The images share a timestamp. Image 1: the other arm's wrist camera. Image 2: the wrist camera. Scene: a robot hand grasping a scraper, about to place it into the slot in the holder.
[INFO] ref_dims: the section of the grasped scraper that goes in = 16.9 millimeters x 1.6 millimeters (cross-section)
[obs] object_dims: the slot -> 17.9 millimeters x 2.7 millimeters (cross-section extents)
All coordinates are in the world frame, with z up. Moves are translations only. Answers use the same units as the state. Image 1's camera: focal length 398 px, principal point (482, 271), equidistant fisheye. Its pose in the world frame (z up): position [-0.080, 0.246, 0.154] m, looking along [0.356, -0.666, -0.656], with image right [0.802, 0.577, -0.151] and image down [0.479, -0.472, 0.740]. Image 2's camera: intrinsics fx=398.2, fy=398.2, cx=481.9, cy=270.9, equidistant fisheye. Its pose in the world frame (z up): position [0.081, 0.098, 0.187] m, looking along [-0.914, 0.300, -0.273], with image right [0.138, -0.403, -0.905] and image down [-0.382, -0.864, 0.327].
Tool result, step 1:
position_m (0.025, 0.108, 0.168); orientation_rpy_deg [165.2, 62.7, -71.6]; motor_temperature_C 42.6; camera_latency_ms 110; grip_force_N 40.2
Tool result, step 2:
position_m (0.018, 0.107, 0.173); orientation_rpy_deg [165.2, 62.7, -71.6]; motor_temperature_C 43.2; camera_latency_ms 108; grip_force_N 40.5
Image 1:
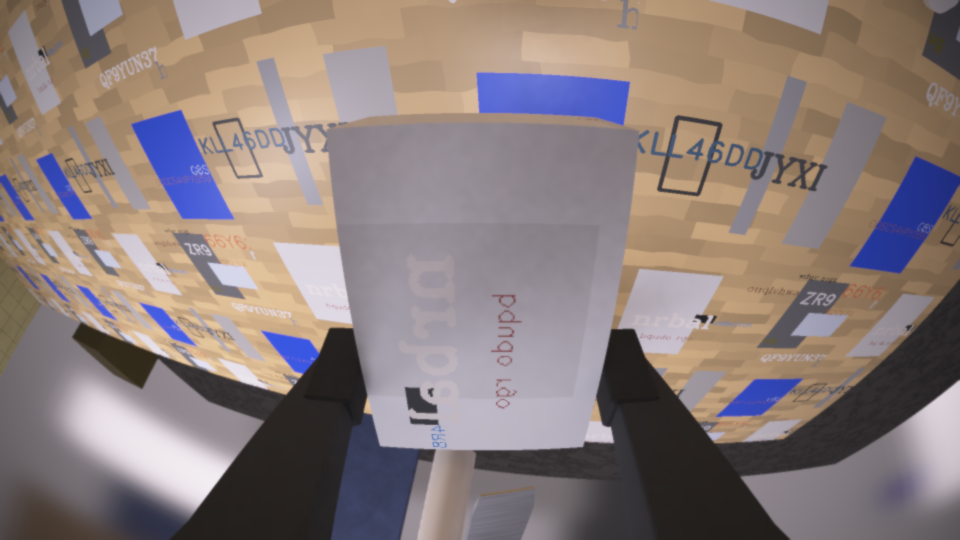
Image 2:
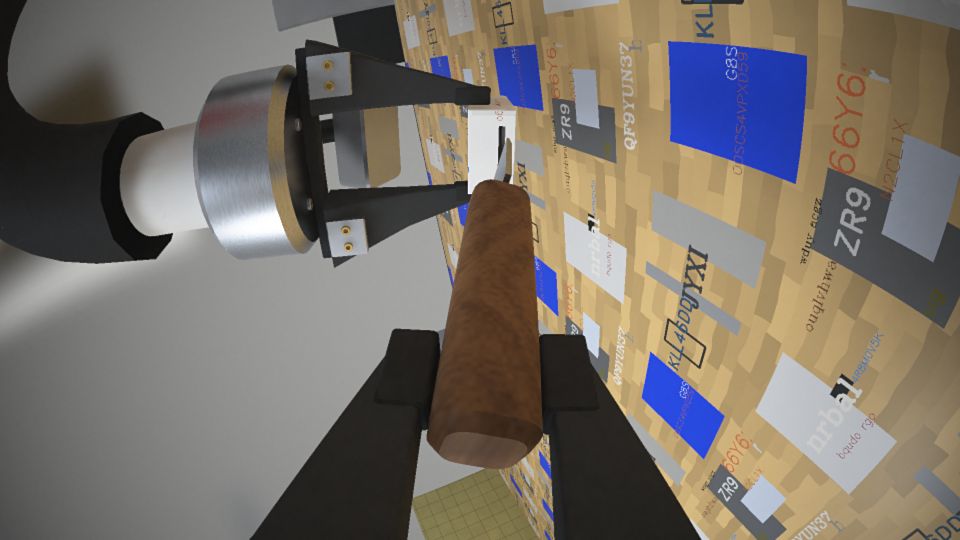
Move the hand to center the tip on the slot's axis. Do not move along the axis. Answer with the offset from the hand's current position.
(-0.003, -0.003, -0.001)
